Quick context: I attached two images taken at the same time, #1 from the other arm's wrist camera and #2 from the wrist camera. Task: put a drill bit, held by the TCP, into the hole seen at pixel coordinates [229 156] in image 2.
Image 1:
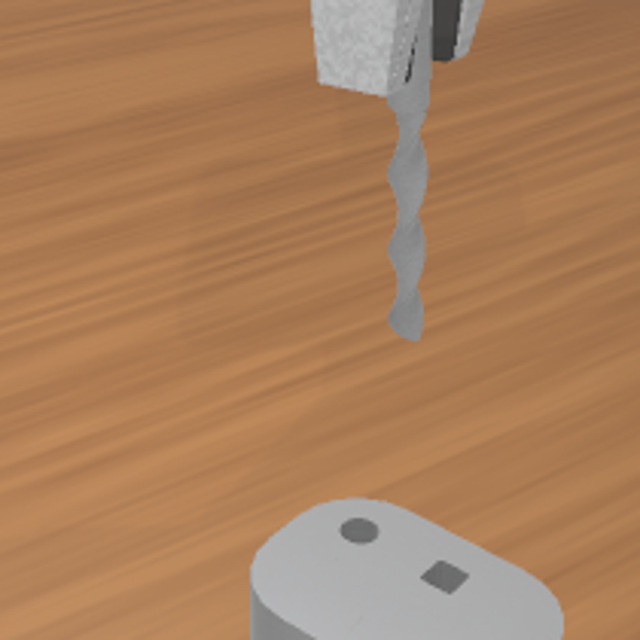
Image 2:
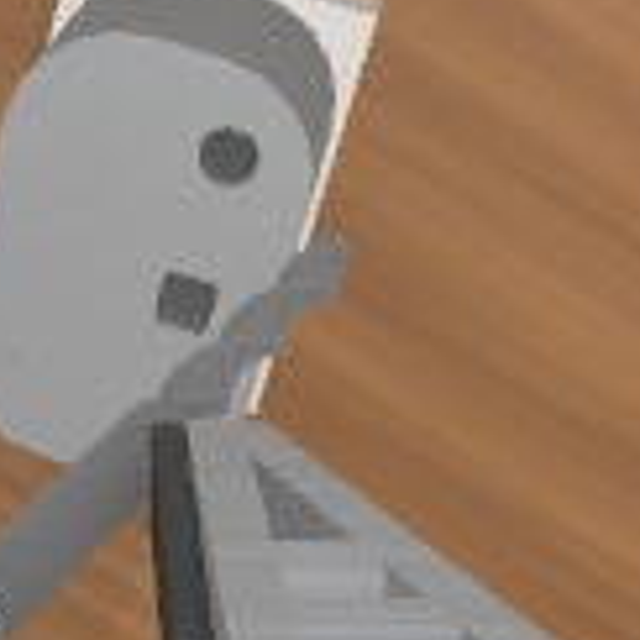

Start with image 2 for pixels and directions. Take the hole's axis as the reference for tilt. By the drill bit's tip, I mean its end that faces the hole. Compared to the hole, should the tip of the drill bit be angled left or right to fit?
Left.

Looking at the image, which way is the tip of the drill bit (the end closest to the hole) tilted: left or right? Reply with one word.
right

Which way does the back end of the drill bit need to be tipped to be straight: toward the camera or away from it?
The back end needs to be tipped toward the camera.

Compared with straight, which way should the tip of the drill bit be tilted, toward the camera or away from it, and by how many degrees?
Away from the camera, 5°
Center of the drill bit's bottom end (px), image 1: (405, 331)
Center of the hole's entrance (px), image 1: (359, 530)
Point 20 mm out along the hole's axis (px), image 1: (368, 413)
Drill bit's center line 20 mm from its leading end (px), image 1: (407, 214)
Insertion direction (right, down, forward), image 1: [-0.07, 0.76, 0.64]
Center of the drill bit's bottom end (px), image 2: (333, 260)
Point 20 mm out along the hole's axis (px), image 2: (201, 224)
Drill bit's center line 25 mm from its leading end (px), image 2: (219, 373)
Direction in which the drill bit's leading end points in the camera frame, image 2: [0.41, -0.25, 0.87]
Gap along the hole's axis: 26 mm
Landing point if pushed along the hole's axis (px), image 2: (354, 167)
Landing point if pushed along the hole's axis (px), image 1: (391, 486)

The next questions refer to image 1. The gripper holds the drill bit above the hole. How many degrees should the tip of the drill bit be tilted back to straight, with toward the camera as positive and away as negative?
+14°

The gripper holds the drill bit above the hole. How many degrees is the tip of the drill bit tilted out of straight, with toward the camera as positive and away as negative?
-14°
